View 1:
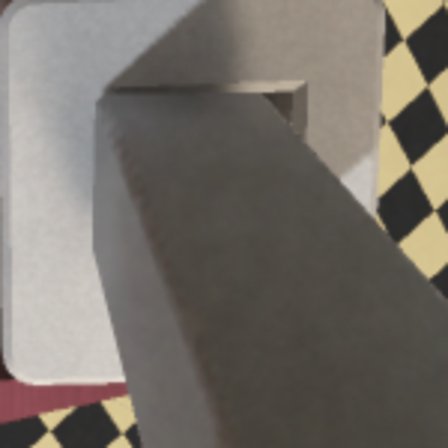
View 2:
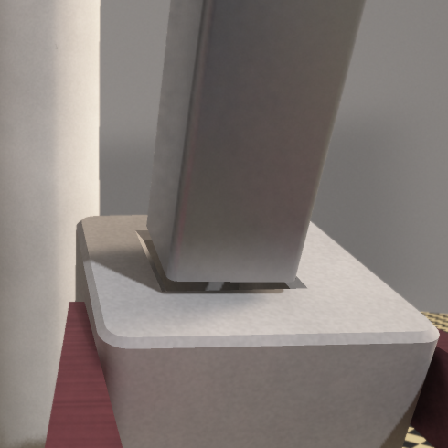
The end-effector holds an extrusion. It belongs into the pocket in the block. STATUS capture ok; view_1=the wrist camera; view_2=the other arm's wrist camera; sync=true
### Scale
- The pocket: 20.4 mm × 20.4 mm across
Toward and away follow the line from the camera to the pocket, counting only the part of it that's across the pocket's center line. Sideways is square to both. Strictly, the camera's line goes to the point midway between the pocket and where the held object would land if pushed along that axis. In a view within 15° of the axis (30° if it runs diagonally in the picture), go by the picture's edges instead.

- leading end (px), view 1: (178, 176)
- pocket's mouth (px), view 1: (207, 180)
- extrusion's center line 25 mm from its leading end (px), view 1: (205, 230)
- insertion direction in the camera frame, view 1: [0.05, -0.26, 0.96]
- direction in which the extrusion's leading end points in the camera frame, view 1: [0.10, -0.28, 0.95]
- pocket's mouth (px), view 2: (211, 256)
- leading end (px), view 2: (214, 249)
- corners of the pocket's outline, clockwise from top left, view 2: (144, 233), (247, 231), (294, 283), (168, 286)
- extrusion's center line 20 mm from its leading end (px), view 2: (233, 136)
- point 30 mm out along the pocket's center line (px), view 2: (233, 86)
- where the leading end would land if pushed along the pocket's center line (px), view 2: (212, 266)
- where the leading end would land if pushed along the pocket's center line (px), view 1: (174, 171)

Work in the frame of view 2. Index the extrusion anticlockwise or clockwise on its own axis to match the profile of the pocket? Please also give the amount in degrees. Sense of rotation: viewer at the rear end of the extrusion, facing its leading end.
1° anticlockwise

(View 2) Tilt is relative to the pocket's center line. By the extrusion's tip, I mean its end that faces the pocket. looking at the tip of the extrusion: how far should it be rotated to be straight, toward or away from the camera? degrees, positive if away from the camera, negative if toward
-2°

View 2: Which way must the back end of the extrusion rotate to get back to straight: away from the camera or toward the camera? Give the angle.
Away from the camera, 2°

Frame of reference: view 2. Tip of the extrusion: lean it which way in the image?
Right

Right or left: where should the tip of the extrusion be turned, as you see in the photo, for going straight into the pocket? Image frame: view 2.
right

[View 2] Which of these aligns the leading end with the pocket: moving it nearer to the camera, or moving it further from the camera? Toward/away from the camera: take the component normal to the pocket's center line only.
further

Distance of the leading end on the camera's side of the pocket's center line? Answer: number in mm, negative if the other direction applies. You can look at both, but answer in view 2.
4

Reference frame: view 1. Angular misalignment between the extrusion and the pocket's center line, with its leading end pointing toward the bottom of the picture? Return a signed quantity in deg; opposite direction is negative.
-1

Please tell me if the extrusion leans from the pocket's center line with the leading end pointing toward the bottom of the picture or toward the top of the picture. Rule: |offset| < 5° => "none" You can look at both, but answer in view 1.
none

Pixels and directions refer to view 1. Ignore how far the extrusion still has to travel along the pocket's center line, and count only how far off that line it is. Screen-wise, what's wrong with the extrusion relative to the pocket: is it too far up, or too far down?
It's too far up on the screen.
